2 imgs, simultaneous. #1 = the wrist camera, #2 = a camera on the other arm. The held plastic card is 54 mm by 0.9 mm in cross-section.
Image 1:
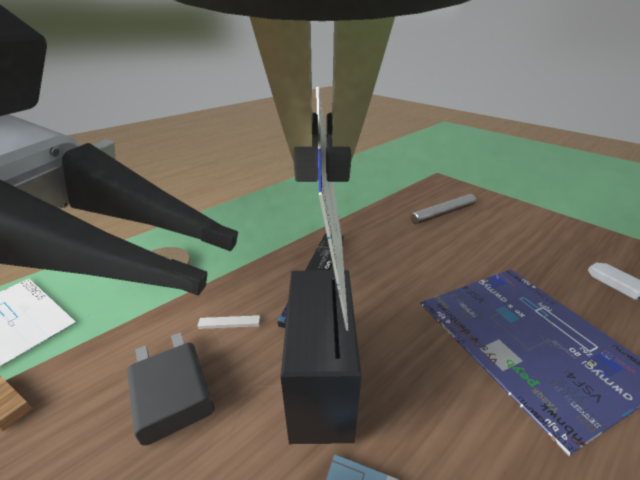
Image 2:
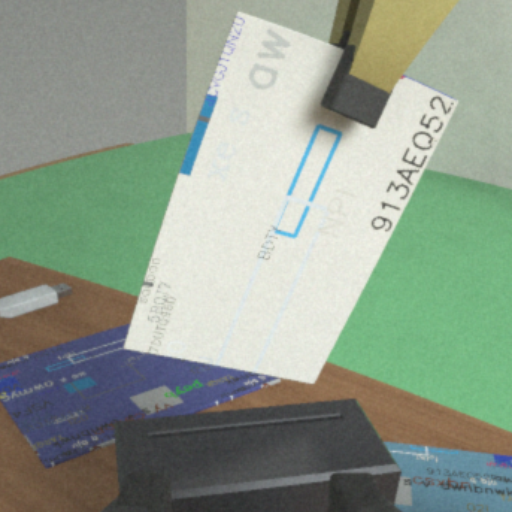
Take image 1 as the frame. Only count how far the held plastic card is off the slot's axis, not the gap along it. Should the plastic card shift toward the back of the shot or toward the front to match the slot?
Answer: Toward the front

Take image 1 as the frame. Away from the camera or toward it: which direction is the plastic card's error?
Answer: Away from the camera.

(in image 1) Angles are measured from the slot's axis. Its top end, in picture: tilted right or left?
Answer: left

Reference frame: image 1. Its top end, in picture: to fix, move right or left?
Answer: right

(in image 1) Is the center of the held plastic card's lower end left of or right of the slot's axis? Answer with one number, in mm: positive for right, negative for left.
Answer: 3.6

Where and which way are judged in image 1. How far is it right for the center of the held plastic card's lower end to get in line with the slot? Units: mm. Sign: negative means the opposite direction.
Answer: -3.6

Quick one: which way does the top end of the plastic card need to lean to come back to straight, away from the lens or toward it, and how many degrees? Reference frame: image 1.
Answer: Away from the lens, 18°

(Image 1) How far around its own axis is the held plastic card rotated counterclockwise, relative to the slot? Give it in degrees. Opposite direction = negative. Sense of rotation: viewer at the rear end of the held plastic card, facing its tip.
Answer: -1
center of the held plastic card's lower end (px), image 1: (343, 279)
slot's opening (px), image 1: (335, 313)
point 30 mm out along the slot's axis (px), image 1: (336, 267)
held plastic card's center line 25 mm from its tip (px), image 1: (338, 250)
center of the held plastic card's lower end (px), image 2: (222, 366)
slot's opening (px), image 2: (247, 425)
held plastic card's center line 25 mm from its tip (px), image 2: (255, 287)
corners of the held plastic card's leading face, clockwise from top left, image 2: (128, 347), (308, 381), (309, 383), (128, 349)
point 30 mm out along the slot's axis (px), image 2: (250, 327)
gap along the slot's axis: 17.1 mm
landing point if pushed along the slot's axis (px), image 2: (222, 419)
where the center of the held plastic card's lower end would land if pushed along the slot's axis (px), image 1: (342, 304)
